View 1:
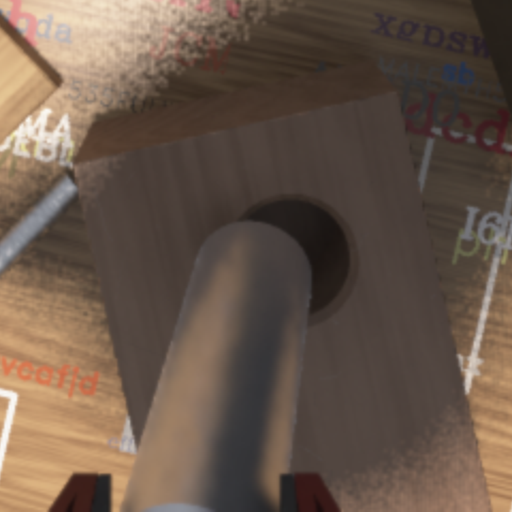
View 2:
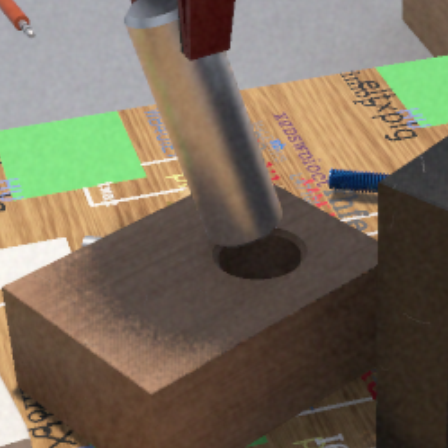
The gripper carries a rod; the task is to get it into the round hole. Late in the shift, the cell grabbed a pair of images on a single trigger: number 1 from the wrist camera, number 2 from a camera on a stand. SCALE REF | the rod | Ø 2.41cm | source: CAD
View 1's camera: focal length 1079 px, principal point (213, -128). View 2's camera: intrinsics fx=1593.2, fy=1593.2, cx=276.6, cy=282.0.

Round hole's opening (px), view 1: (291, 261)
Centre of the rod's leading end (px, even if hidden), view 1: (254, 268)
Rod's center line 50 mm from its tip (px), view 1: (217, 443)
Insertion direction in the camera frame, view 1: [0.00, 0.00, 1.00]
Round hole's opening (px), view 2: (259, 252)
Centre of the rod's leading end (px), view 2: (246, 228)
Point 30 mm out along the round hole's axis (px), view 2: (256, 167)
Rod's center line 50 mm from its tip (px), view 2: (194, 86)
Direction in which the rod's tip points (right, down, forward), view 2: [0.30, 0.80, 0.52]
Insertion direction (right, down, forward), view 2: [0.03, 0.82, 0.57]
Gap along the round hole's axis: 4.3 mm
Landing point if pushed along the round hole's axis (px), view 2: (247, 240)
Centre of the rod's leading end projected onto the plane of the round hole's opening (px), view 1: (253, 261)
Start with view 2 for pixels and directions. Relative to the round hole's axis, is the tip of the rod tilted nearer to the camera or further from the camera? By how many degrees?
Nearer, 2°
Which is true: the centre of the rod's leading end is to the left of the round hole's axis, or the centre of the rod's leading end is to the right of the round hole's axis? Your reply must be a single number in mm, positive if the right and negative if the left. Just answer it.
-3.6
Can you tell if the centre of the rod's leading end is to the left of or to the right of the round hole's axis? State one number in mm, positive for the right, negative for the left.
-3.6
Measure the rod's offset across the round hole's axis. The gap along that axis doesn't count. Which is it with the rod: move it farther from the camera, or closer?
Move it closer to the camera, 7.1 mm.
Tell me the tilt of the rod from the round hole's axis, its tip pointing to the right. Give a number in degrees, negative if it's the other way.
15
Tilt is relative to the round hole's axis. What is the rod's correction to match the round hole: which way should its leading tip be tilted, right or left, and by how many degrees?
Left, 15 degrees
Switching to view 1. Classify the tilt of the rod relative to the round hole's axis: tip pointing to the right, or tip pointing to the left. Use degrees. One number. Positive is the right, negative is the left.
11
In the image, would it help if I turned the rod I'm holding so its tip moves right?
No
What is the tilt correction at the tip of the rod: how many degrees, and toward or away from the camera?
11° away from the camera
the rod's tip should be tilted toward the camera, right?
no
